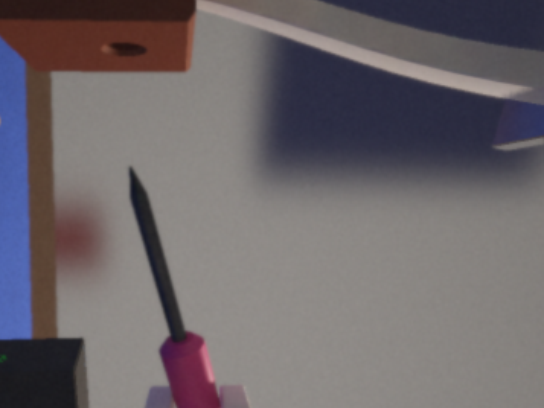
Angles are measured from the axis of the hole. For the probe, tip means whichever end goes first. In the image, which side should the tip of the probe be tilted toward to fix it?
Right
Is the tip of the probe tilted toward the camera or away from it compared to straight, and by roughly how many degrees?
Toward the camera, 13°
